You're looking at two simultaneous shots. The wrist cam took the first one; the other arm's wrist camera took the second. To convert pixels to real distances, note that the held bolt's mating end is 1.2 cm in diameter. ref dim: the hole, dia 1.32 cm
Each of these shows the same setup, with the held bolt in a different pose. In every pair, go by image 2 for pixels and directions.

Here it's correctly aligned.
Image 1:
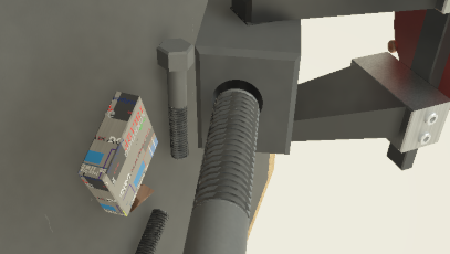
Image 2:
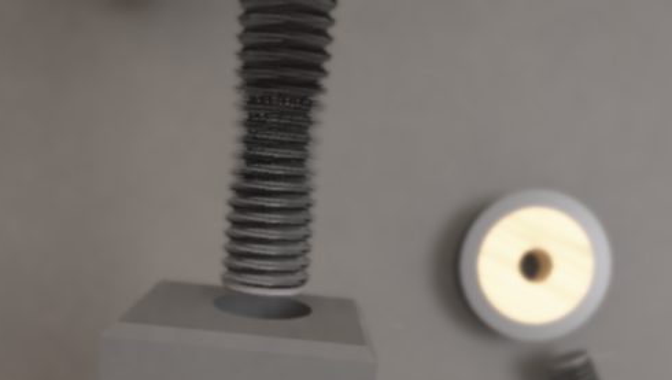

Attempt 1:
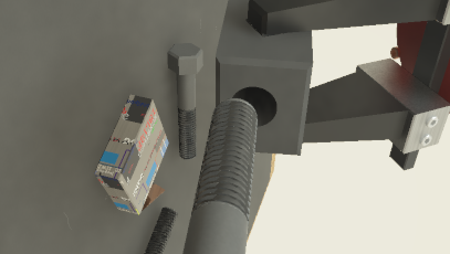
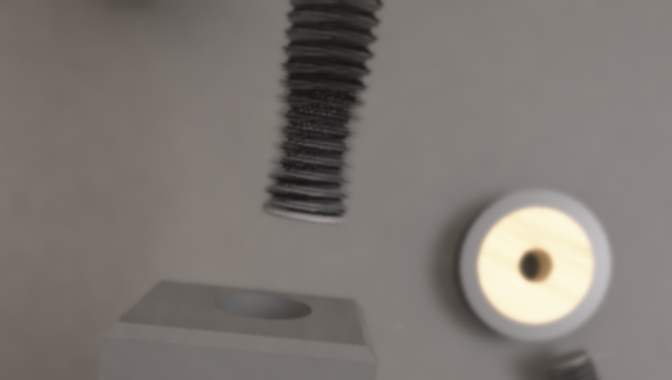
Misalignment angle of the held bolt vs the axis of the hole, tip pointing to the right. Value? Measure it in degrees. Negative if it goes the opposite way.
-3
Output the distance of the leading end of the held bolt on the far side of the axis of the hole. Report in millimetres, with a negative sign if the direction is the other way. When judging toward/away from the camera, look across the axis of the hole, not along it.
+4.2
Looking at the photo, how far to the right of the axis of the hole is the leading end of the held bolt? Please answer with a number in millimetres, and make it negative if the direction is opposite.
+4.4
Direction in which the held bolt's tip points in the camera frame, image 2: [-0.15, 0.95, 0.28]
